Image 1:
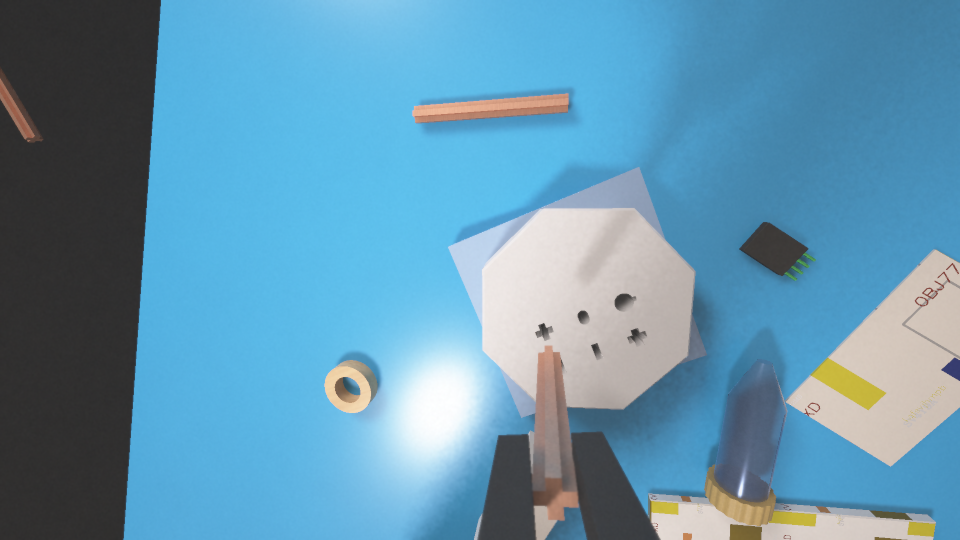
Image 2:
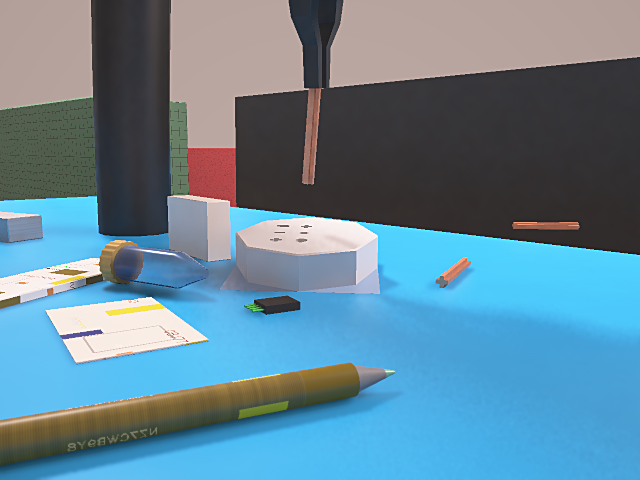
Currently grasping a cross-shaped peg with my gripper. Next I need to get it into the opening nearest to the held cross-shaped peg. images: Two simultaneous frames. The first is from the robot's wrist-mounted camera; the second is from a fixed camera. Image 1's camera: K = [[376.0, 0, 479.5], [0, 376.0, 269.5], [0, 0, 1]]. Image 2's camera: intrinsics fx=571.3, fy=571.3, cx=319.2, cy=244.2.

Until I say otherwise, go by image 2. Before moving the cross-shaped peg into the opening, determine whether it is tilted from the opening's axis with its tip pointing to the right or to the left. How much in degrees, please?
4 deg left
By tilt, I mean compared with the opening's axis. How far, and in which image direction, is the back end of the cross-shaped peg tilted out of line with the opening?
4° to the right
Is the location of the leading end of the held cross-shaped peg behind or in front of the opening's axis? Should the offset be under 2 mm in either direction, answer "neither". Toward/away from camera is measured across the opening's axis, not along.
neither
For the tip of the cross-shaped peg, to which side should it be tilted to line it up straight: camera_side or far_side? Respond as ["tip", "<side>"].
["tip", "far_side"]
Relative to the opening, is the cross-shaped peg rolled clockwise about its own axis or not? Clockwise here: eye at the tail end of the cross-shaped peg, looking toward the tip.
Yes
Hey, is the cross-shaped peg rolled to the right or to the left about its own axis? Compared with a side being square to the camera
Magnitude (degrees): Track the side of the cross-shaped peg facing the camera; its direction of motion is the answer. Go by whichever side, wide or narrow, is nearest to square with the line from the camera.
Can't tell exactly from this view: somewhere between 60 deg left and 17 deg left. A closer look or another angle would help.
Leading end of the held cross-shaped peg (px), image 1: (549, 355)
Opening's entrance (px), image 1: (544, 332)
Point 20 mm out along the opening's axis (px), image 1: (548, 348)
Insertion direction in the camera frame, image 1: [0.09, -0.15, 0.98]
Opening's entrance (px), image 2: (306, 226)
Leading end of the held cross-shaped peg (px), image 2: (307, 183)
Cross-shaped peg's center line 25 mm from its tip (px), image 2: (310, 146)
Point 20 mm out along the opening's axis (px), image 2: (306, 198)
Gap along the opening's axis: 30 mm
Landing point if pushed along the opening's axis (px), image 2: (308, 226)
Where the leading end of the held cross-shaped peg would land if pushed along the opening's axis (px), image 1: (542, 329)
